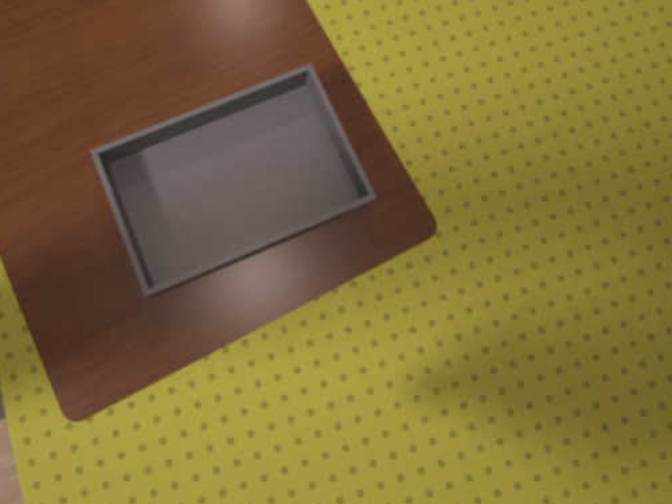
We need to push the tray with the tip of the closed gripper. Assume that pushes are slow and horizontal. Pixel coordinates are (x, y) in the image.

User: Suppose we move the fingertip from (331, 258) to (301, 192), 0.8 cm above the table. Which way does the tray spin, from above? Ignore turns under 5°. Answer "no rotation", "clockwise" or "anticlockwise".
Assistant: anticlockwise
